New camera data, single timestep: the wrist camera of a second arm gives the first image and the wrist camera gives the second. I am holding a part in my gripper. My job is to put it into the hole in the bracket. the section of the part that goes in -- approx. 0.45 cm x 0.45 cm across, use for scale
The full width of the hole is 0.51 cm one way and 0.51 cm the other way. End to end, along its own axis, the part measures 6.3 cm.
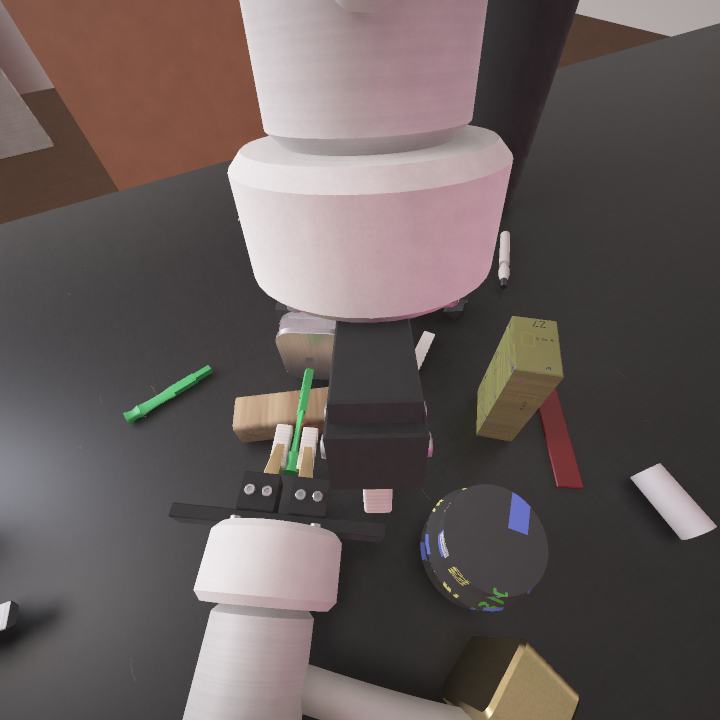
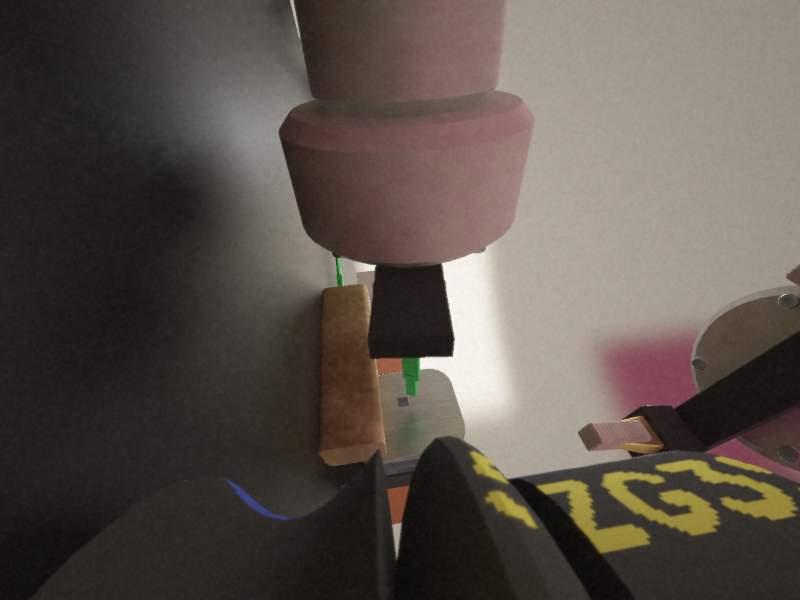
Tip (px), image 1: (309, 370)
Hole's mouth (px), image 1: (310, 359)
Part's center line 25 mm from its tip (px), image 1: (302, 406)
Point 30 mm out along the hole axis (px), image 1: (302, 401)
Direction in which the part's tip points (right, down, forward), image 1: [0.08, -0.82, 0.57]
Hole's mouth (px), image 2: (403, 401)
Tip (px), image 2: (412, 391)
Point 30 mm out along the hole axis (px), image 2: (400, 364)
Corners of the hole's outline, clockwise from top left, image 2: (397, 398), (407, 396), (408, 405), (398, 407)
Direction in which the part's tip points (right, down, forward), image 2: [0.05, 0.76, 0.64]
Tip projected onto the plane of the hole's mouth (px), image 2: (412, 404)
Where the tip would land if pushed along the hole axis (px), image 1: (312, 356)
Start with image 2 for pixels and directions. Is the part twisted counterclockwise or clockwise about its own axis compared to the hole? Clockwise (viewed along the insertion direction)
Clockwise
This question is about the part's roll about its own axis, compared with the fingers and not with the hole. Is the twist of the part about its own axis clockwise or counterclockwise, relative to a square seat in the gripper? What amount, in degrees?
Can't tell exactly from this view: probably between 36 degrees clockwise and 6 degrees clockwise. I'd look again from closer, or from another side.
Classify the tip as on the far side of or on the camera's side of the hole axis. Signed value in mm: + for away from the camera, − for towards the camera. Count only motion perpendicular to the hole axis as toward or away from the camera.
-1.5
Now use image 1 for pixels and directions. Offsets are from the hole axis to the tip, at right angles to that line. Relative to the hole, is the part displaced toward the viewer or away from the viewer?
Toward the viewer
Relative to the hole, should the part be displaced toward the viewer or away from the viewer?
Away from the viewer
